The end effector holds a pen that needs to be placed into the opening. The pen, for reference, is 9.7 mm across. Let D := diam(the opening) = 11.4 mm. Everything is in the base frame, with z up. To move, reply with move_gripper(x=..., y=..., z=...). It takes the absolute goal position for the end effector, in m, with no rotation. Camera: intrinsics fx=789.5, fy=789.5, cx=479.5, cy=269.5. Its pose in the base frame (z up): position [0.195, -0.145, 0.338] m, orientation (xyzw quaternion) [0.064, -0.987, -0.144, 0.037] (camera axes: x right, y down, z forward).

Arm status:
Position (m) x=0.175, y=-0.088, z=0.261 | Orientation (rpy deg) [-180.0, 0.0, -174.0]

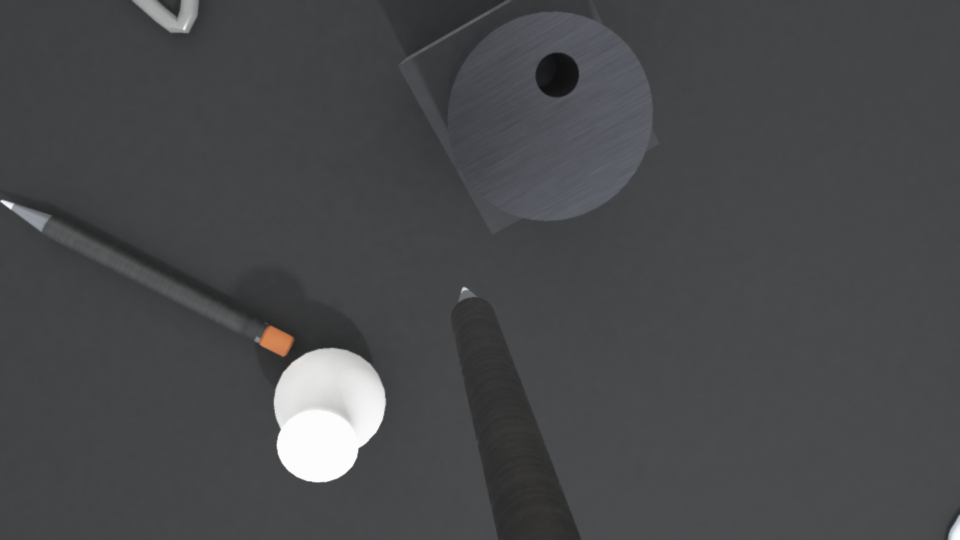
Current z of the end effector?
0.261 m
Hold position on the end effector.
move_gripper(x=0.175, y=-0.088, z=0.261)
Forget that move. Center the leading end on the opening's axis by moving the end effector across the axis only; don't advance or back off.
move_gripper(x=0.156, y=-0.140, z=0.261)
